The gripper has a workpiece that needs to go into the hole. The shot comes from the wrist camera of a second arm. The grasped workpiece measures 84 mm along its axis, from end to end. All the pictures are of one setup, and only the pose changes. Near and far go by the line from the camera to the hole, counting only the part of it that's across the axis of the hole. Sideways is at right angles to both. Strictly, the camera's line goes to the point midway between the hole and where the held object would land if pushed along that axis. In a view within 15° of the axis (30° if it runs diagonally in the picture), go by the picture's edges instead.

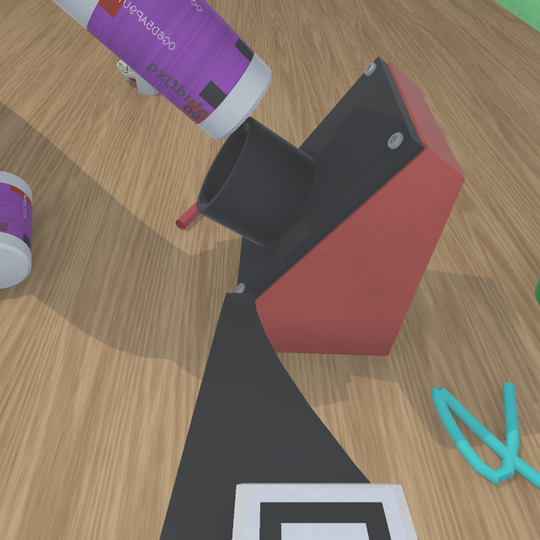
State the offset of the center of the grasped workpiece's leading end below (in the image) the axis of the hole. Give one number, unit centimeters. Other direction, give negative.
-2.81
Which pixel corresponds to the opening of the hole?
(222, 164)
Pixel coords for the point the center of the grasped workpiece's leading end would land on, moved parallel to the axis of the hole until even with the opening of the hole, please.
(253, 113)

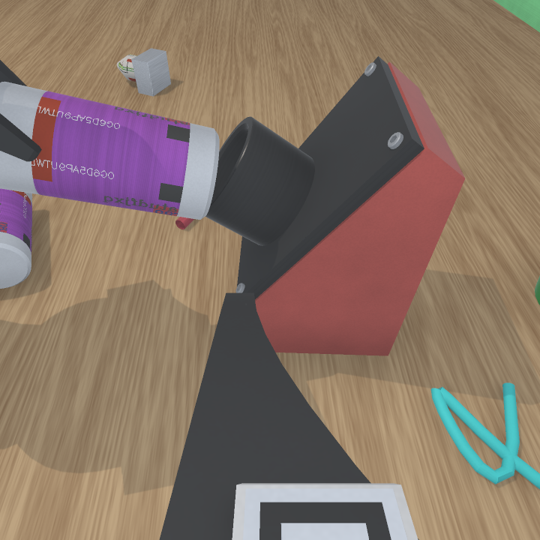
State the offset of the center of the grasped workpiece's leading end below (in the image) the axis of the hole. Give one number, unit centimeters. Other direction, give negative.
0.73
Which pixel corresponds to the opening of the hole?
(222, 164)
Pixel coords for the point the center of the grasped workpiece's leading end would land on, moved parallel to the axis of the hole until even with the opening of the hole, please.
(222, 182)

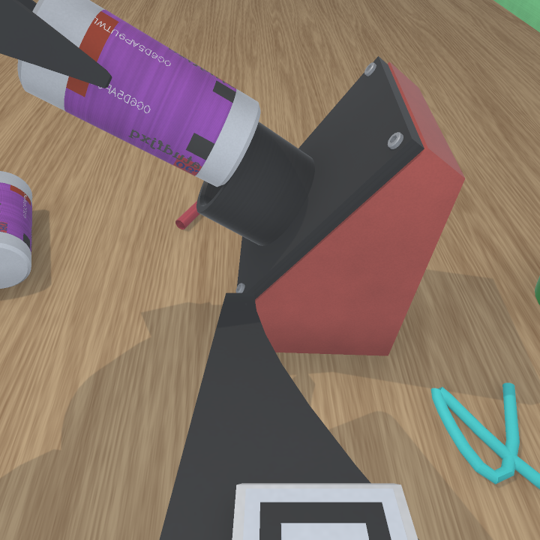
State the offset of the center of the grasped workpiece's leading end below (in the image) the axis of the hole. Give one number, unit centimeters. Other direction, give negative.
-1.10
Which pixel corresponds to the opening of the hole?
(222, 164)
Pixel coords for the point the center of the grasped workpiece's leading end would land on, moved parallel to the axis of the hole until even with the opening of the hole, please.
(243, 149)

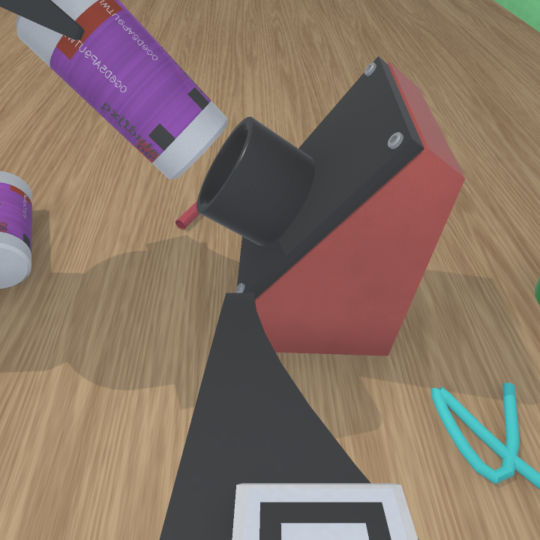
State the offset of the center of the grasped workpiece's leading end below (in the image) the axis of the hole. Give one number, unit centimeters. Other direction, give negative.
0.01
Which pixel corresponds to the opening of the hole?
(222, 164)
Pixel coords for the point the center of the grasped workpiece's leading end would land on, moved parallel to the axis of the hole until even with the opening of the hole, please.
(222, 164)
